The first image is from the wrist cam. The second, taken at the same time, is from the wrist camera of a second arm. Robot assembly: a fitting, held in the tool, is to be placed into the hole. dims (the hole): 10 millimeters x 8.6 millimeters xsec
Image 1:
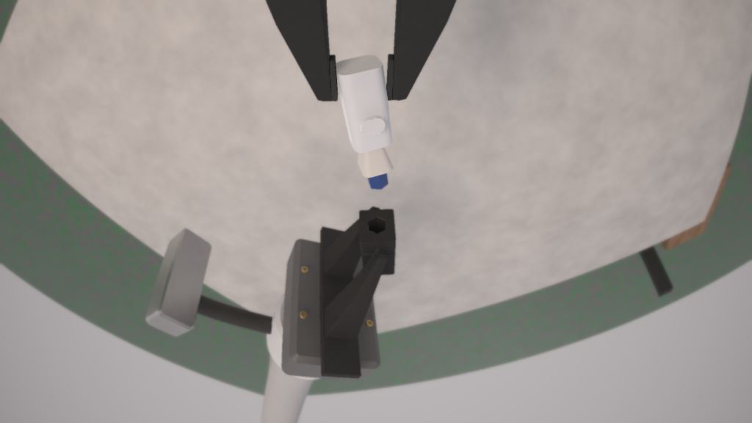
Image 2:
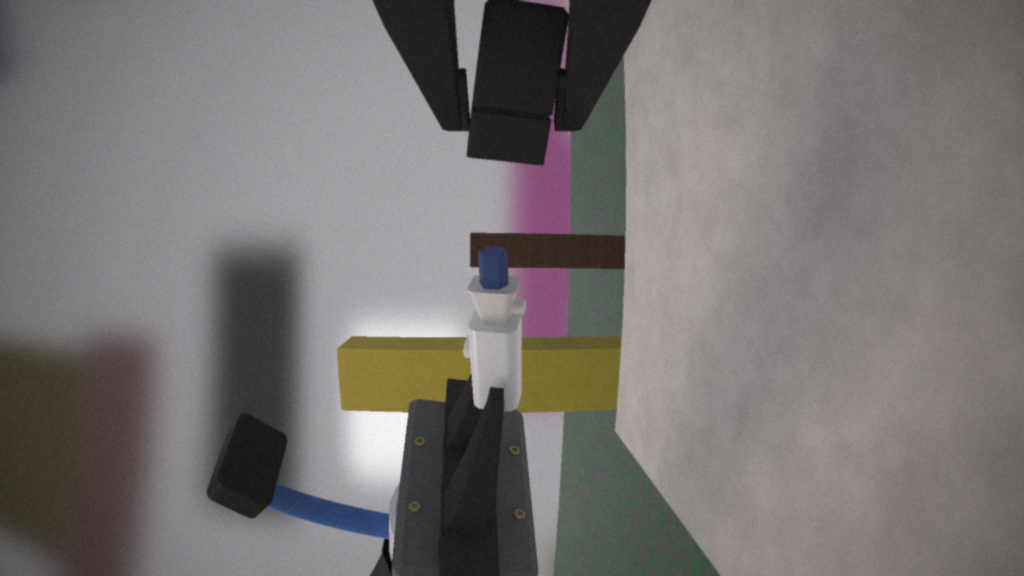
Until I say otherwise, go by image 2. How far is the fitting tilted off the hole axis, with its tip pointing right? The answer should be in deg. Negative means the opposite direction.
-9

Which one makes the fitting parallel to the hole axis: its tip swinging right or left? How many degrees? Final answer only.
right, 9°

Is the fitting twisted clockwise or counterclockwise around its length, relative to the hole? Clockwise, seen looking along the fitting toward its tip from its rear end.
counterclockwise

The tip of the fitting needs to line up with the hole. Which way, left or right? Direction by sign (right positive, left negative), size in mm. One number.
-0.7

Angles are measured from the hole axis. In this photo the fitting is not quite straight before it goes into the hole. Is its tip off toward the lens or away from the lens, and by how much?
Away from the lens, 5°

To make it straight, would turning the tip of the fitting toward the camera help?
Yes

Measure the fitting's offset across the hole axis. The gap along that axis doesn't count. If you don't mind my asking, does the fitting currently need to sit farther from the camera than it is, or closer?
closer

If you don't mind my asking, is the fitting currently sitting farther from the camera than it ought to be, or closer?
farther
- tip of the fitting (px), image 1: [378, 183]
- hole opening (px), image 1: [376, 225]
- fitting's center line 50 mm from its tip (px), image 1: [359, 73]
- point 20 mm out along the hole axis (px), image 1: [375, 199]
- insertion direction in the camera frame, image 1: [0.03, 0.59, 0.81]
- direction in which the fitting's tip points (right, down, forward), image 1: [0.13, 0.69, 0.71]
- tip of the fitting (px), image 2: [492, 251]
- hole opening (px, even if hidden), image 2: [503, 152]
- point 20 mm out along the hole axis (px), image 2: [494, 221]
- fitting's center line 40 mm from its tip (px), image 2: [496, 364]
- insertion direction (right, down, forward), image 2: [0.14, -0.84, -0.52]
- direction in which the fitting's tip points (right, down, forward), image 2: [-0.01, -0.89, -0.45]
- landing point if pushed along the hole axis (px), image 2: [506, 150]
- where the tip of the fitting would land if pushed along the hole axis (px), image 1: [379, 223]

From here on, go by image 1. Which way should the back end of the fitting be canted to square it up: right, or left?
It should be canted right.

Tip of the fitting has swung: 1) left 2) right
2
